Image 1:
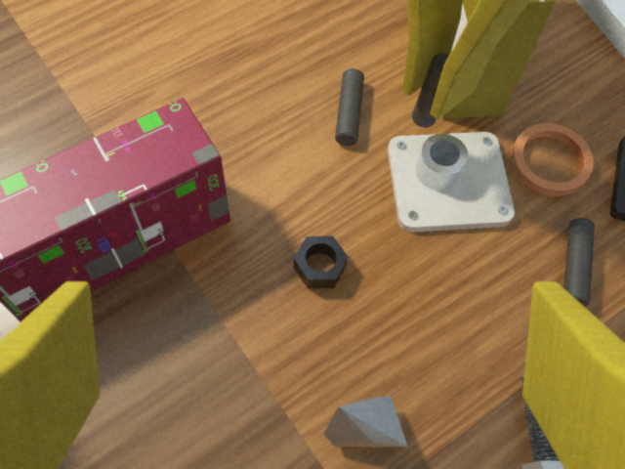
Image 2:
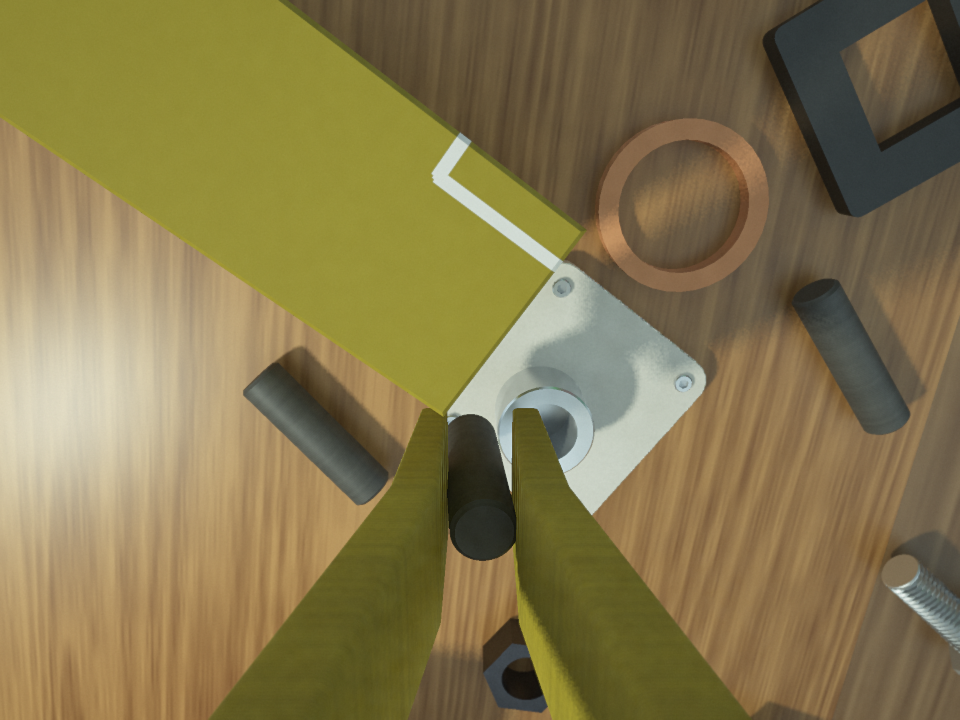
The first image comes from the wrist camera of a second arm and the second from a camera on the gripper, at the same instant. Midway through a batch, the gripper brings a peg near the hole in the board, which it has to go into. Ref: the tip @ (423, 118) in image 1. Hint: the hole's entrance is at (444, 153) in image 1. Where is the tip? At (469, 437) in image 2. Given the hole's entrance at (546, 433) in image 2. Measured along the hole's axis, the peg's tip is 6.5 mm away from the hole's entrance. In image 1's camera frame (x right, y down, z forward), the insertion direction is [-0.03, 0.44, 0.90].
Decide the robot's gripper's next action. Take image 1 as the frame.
Tilt the peg's back end 3.0° left, pivoting on its tip. Shift the peg 13.2 mm right and 9.3 mm towards the camera. Then guide it straight in.
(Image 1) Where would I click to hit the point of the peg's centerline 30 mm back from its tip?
(440, 75)
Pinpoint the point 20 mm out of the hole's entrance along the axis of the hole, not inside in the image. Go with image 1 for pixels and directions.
(454, 125)
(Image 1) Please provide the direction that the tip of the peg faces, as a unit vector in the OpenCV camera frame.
[-0.08, 0.41, 0.91]
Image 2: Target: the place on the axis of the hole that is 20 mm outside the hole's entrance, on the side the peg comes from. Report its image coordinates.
(557, 475)
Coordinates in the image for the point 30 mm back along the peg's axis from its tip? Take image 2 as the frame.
(480, 509)
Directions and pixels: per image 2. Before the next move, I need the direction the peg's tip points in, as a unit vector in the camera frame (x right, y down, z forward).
[-0.07, -0.28, 0.96]
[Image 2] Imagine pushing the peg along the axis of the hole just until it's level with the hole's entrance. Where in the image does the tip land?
(469, 425)
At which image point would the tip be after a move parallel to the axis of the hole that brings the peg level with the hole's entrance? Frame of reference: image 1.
(420, 127)
